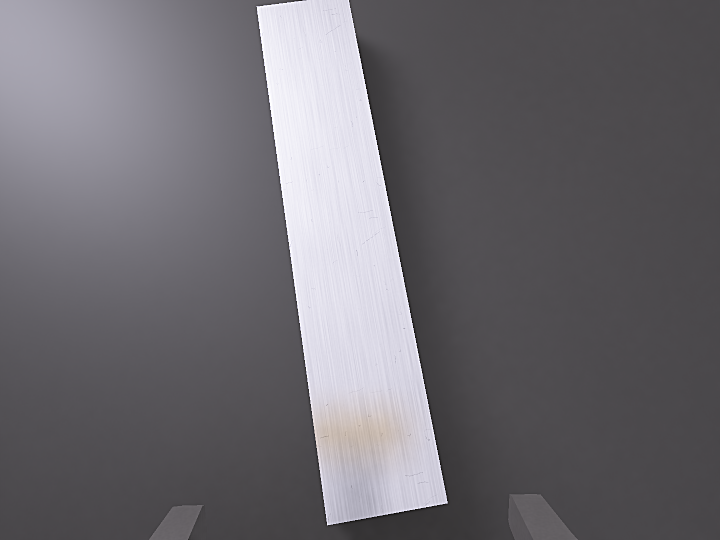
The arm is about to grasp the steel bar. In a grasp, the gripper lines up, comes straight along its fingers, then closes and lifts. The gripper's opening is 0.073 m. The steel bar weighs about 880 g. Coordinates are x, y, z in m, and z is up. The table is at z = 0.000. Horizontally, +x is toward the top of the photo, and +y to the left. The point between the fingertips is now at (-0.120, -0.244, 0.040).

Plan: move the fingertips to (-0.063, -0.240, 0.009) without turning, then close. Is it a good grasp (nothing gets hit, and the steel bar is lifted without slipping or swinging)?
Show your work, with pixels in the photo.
Open fingertips: (234, 313) and (457, 306)
Their height above the table: 0.009 m
Way in: clear.
The fingers overlap it by 0.013 m from their tips.
Width at the pads: 0.035 m
Once gripped, the pads press on it about 5° from head-on.
Weight: about 880 g
Center of mass: (339, 230)
That's more twist than the pads can resist.
Answer: No
